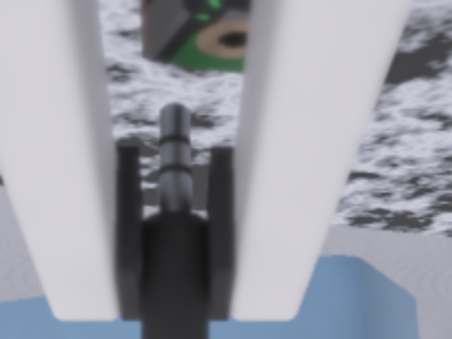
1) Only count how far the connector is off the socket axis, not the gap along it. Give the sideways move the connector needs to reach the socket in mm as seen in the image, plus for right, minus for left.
+6.8 mm
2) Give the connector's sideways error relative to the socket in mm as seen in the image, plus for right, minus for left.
-6.8 mm
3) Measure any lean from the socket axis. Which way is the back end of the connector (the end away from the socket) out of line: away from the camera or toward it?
Toward it
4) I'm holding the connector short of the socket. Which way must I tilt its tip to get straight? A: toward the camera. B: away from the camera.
A
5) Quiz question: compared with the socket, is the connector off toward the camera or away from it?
Away from it
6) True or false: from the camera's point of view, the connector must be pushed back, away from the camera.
False
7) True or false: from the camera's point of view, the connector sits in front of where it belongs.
False
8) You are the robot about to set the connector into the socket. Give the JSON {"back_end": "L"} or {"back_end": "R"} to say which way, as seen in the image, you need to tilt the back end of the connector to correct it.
{"back_end": "R"}
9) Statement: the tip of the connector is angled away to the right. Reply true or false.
true
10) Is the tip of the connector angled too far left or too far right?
Too far right
